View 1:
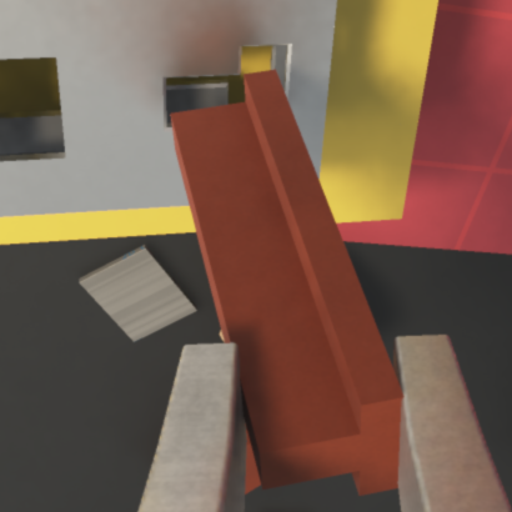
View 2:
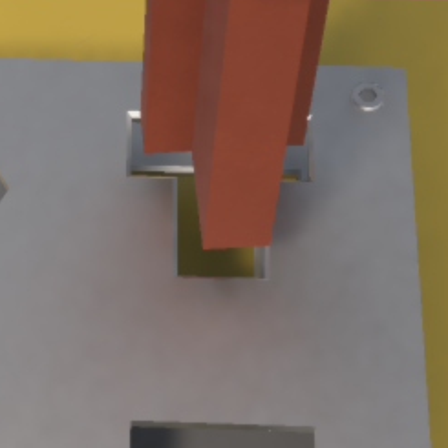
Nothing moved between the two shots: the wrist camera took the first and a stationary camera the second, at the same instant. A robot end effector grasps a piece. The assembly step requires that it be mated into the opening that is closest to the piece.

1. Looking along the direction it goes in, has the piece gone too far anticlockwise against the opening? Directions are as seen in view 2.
Yes
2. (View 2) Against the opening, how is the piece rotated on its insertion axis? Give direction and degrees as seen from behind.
Anticlockwise 5.4°
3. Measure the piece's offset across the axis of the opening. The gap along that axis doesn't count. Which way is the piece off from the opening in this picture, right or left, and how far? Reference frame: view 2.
Right, 0.6 mm
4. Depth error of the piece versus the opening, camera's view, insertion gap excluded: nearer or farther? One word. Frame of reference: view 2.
nearer
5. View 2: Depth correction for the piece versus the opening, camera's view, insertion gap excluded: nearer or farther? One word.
farther
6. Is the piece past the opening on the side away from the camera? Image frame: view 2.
No
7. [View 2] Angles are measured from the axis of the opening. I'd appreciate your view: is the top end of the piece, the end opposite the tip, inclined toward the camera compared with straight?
No
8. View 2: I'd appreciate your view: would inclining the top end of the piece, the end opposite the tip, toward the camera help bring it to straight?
Yes
